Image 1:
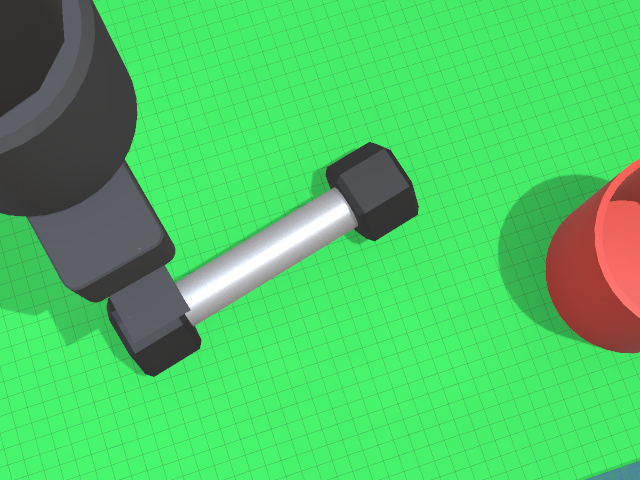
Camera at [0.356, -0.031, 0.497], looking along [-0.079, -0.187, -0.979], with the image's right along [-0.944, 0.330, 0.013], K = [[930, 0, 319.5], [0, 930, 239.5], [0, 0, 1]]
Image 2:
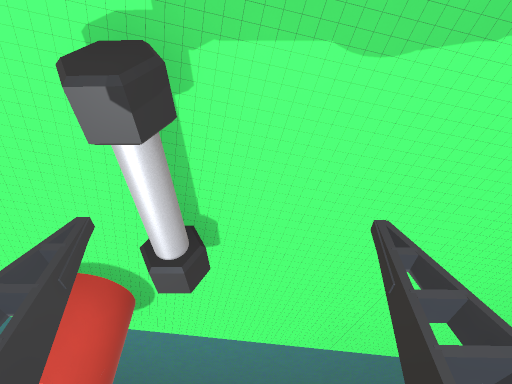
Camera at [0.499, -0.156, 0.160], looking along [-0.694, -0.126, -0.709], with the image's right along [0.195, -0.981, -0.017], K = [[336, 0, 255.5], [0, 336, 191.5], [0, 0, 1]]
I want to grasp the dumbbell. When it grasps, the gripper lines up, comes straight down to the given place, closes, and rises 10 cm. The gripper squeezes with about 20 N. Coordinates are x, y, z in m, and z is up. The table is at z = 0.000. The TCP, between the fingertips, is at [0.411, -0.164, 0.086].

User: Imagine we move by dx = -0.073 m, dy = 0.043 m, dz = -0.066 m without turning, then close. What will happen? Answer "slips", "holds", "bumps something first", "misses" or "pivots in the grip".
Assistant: holds
